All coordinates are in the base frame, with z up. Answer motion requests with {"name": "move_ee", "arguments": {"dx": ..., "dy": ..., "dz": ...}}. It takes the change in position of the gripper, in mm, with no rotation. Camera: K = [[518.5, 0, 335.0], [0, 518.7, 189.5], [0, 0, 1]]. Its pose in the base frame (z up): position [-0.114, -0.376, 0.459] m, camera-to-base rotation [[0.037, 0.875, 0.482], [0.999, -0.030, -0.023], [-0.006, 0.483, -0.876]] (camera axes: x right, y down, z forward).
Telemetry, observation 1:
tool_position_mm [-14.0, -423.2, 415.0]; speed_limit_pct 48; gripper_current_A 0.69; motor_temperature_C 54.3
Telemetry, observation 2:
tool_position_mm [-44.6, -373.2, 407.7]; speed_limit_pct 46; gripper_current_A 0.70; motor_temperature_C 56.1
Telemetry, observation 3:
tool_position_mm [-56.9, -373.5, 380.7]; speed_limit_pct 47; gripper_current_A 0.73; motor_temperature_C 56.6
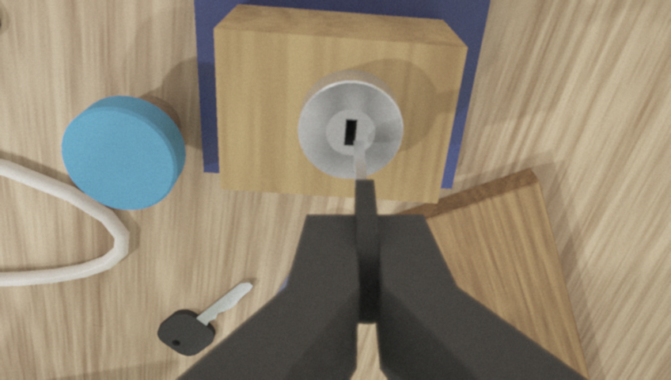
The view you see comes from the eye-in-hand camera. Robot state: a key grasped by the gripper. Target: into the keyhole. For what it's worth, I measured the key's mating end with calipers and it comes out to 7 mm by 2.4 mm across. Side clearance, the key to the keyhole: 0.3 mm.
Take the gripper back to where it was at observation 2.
{"name": "move_ee", "arguments": {"dx": 12.3, "dy": 0.3, "dz": 27.0}}

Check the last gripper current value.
0.73 A

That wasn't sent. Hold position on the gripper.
{"name": "move_ee", "arguments": {"dx": 0.0, "dy": 0.0, "dz": 0.0}}
